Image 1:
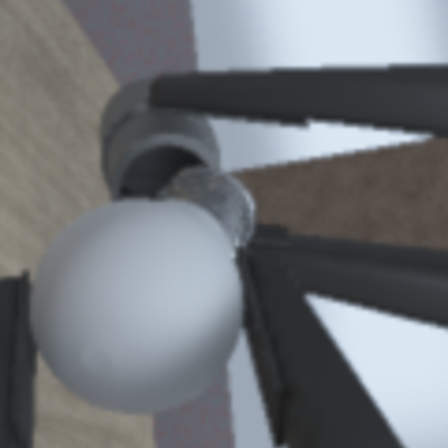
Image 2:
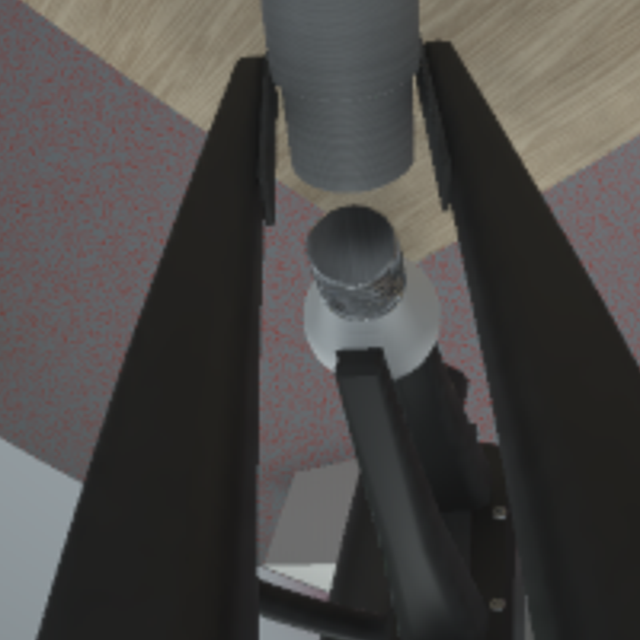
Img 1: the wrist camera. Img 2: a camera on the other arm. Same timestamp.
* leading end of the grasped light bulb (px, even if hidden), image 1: (208,211)
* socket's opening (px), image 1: (167,190)
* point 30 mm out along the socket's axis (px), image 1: (183,254)
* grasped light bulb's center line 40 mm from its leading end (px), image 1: (124,322)
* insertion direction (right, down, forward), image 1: [-0.06, -0.40, 0.92]
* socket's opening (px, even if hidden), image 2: (352,157)
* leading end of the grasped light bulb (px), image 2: (351,243)
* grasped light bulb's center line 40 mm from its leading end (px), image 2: (373,323)
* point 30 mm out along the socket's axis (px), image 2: (363,284)
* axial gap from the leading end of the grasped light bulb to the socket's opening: 14.4 mm
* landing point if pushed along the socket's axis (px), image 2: (345,177)
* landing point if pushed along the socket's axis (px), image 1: (199,184)
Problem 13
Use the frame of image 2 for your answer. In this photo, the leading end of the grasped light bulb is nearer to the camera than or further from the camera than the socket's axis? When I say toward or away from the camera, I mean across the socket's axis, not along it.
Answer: nearer
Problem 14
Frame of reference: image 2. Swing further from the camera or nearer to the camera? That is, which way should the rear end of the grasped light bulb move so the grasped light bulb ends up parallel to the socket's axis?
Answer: nearer
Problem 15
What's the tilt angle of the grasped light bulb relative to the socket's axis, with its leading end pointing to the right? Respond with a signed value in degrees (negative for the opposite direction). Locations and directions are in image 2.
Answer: -4
